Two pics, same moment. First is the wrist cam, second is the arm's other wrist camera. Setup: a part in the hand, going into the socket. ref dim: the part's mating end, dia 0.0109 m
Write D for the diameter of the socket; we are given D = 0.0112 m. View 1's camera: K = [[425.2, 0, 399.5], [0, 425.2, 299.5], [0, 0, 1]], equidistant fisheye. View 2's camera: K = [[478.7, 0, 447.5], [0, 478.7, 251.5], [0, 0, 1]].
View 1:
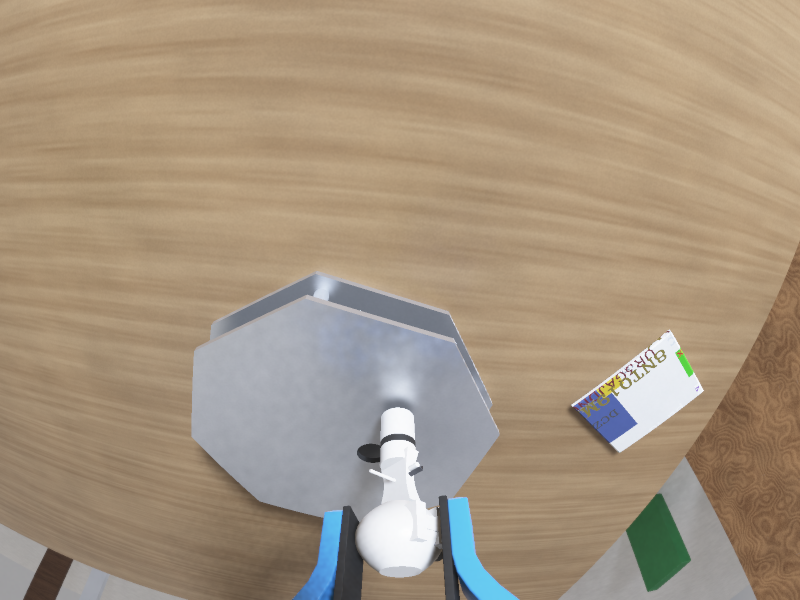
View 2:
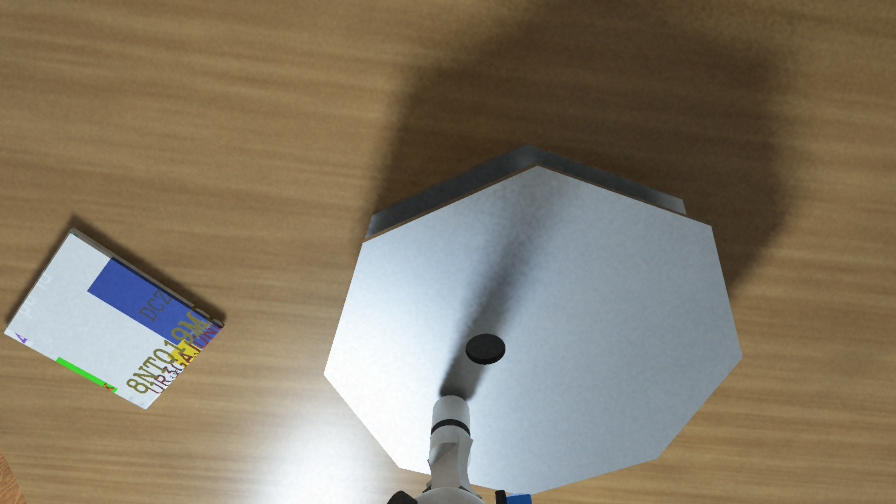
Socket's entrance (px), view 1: (371, 453)
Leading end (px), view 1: (397, 417)
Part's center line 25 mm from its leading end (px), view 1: (398, 483)
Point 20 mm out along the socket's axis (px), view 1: (369, 497)
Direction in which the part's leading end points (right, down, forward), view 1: [-0.02, -0.60, 0.80]
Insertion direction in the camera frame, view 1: [0.00, -0.49, 0.87]
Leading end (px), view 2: (451, 409)
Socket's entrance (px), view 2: (485, 349)
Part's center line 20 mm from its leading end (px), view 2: (449, 461)
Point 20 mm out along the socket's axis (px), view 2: (490, 404)
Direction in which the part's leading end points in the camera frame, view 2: [0.03, -0.36, 0.93]
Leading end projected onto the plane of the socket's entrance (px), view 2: (451, 404)
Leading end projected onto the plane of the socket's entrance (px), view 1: (397, 413)
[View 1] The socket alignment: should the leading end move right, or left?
Left
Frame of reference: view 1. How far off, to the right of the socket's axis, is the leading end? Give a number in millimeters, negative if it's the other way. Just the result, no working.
8.3
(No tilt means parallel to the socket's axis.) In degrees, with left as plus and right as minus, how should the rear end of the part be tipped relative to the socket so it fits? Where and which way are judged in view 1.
+2°
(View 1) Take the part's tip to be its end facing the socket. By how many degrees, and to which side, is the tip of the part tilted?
2° to the left
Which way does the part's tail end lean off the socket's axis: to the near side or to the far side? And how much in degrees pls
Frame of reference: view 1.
Far side, 8°
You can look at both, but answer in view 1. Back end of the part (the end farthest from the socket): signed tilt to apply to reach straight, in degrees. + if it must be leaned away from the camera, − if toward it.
-8°
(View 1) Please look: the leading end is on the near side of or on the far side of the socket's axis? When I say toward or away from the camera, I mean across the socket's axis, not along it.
Near side
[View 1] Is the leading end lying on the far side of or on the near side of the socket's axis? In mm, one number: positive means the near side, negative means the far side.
21.8
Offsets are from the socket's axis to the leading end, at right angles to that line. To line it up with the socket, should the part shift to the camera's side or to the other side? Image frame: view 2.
the camera's side
